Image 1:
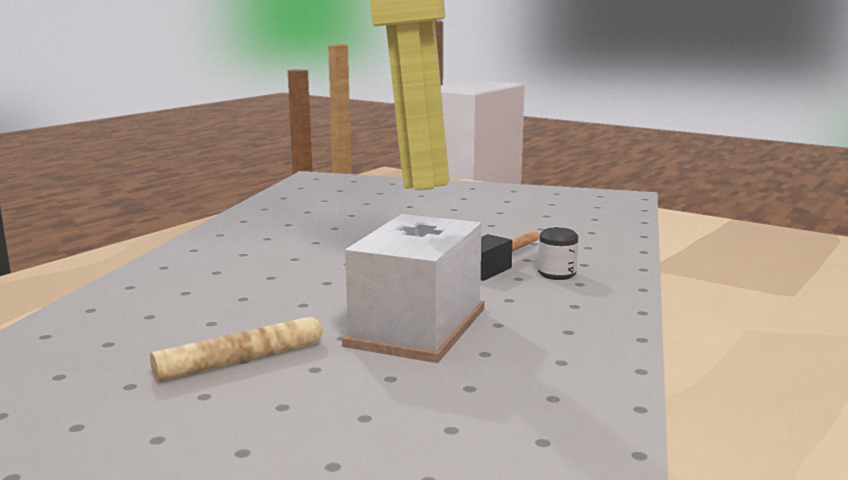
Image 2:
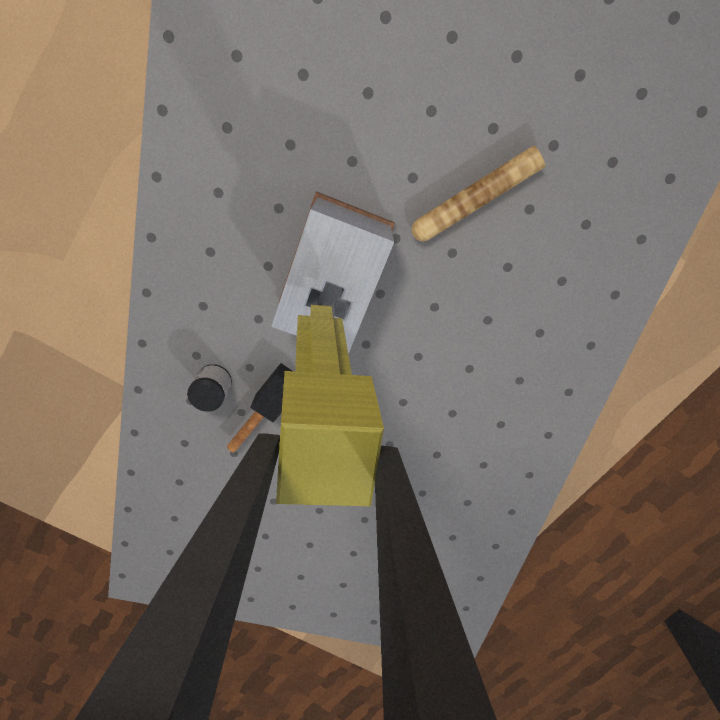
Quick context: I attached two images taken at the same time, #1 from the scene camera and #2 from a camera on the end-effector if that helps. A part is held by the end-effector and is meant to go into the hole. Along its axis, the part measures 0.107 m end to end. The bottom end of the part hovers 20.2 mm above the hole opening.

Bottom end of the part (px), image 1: (426, 185)
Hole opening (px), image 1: (420, 229)
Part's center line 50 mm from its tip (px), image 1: (415, 77)
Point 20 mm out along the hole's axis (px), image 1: (420, 187)
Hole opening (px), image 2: (328, 304)
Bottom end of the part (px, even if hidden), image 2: (319, 325)
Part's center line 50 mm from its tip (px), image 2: (322, 375)
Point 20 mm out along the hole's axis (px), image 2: (325, 318)
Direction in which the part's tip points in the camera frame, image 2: [-0.09, -0.45, 0.89]
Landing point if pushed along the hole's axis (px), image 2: (322, 310)
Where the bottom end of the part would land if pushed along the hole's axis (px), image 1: (426, 227)

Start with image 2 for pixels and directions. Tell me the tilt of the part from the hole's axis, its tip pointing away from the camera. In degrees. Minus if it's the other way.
-1

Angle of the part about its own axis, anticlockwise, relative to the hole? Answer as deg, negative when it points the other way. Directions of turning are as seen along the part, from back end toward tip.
14

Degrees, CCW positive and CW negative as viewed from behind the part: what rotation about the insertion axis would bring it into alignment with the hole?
-14°

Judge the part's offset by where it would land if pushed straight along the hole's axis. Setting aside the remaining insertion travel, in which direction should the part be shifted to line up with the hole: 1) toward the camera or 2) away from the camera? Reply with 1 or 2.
1

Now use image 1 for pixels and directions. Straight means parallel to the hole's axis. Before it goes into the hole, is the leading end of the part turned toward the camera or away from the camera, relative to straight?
toward

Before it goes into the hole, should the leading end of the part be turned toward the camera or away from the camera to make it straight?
away
